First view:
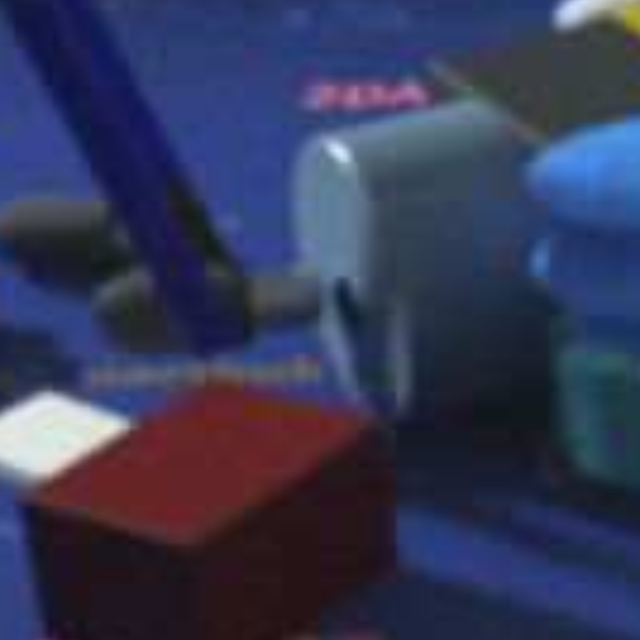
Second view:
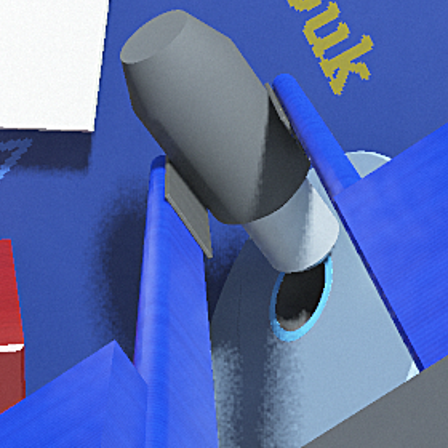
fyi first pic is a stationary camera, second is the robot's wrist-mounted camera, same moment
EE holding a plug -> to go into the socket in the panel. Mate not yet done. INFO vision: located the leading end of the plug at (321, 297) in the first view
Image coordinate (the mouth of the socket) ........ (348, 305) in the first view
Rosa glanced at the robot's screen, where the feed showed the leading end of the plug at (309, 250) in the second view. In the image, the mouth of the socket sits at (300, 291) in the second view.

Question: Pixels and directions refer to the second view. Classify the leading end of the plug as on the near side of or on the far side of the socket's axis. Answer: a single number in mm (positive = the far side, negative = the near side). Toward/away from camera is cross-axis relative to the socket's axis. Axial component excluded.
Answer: -2.5

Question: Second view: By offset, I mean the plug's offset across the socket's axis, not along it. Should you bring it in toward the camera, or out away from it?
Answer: Out away from it

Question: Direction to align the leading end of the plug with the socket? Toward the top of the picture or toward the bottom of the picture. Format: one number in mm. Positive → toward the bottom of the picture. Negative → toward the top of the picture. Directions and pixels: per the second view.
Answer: 6.0

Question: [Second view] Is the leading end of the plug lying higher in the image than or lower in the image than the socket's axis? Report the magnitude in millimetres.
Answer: Higher, 6.0 mm

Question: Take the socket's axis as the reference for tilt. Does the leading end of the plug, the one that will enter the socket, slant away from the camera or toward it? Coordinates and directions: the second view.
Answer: away

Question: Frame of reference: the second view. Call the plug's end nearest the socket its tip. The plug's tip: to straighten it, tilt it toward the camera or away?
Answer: Toward, by 9°.
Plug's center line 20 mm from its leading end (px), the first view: (214, 306)
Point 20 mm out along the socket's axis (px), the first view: (246, 333)
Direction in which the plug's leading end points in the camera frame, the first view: [1.00, -0.09, -0.04]
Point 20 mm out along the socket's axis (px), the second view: (185, 242)
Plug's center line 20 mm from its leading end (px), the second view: (237, 151)
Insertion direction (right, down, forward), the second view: [0.85, 0.41, 0.34]
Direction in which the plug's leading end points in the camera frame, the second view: [0.55, 0.74, 0.40]
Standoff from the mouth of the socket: 2.6 mm
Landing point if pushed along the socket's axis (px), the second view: (324, 256)
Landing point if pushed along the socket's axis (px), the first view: (334, 293)

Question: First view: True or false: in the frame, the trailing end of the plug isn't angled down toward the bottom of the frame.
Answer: True

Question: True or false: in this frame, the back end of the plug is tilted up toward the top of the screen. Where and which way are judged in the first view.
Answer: True

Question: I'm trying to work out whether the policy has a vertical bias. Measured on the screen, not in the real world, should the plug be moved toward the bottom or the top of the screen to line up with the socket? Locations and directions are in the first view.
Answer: Bottom

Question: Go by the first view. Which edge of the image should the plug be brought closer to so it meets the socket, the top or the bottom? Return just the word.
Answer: bottom
